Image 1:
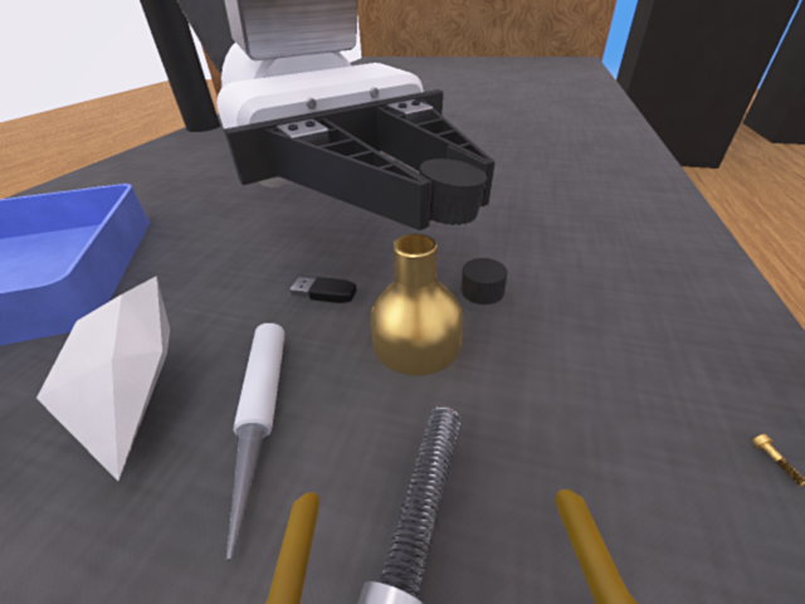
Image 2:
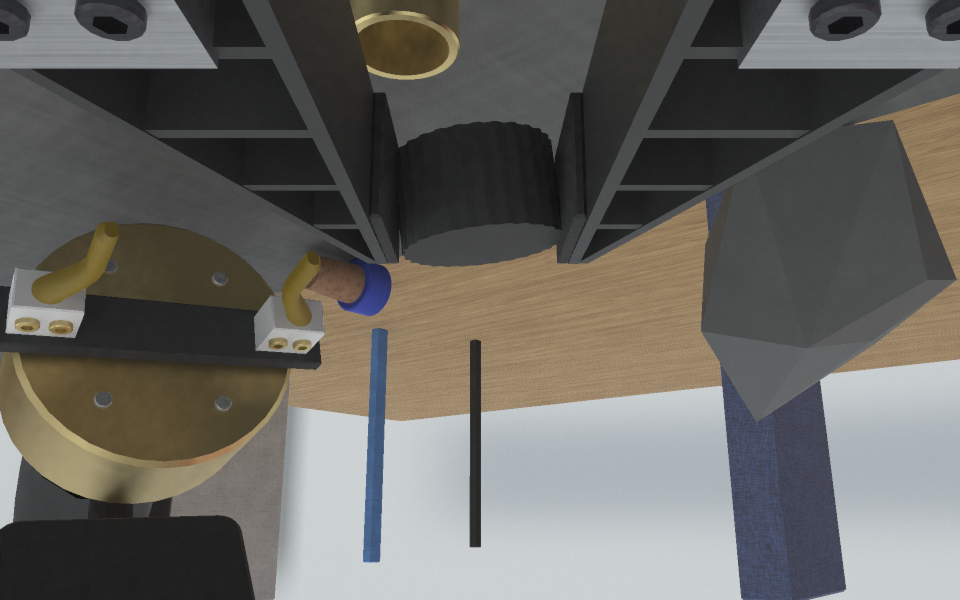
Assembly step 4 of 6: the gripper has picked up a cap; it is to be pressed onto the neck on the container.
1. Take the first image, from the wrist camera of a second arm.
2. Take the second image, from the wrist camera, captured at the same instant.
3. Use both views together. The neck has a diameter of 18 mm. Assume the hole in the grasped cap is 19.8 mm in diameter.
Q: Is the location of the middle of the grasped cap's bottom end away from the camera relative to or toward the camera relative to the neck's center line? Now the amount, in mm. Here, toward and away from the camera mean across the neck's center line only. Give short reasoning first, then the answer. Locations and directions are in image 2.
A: Image 2: leading end at (472, 154), neck at (401, 49)
Image 1: leading end at (445, 208), neck at (414, 244)
Let g be the gap along the axis, d the offset away from image 2's camera, and s the offset to the right in image 2
s ≈ 11.2 mm
In image 2 it looks 15.0 mm out along the axis: 0.83 g + 0.55 d - 0.03 s = 15.0
In image 1 it looks 13.3 mm out along the axis: 0.85 g - 0.44 d + 0.27 s = 13.3
Solving: g = 14.9 mm, d = 5.4 mm
Answer: away, 5.4 mm
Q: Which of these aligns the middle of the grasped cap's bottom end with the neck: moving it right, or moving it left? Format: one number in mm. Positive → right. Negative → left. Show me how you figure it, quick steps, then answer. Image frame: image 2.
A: Leading end at (472, 154), neck at (401, 49)
Gap along the axis ≈ 14.8 mm
Pushed straight on, it lands at (472, 71)
Its miss has a component of 70.9 px right
Scale that way ≈ 6.33 px/mm
Offset = 70.9 / 6.33 = 11.2 mm
Answer: -11.2
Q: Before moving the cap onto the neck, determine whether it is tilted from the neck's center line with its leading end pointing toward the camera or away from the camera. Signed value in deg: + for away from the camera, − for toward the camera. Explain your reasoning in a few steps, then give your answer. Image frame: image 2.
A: Leading end at (472, 154)
10 mm back along its center line: (479, 215)
If it were straight, that would be at (472, 213)
The difference has a component of 2.3 px away from the camera
At about 2.49 px/mm, that's 2.3 / 2.49 = 0.9 mm
Its tail end leans asin(0.9 / 10) = 5° that way, so its leading end points toward the camera
Answer: -5
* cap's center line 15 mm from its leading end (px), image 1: (453, 171)
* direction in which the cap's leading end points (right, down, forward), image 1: [-0.12, 0.77, 0.63]
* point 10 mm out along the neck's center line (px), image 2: (399, 106)
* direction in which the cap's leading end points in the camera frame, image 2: [-0.12, -0.98, 0.18]
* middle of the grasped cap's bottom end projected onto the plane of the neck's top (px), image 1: (444, 241)
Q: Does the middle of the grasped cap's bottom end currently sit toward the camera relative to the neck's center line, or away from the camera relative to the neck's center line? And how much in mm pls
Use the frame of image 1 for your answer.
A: away, 1.9 mm
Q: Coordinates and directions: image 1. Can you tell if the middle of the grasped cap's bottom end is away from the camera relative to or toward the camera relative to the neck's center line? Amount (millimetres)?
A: away, 1.9 mm
